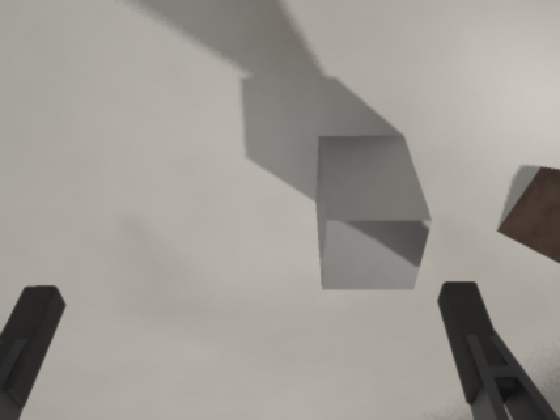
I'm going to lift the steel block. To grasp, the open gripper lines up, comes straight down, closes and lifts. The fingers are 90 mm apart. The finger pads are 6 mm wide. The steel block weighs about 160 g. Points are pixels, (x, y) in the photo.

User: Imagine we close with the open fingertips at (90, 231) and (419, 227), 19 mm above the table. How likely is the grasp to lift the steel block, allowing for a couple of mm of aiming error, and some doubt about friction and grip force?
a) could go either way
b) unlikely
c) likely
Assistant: a
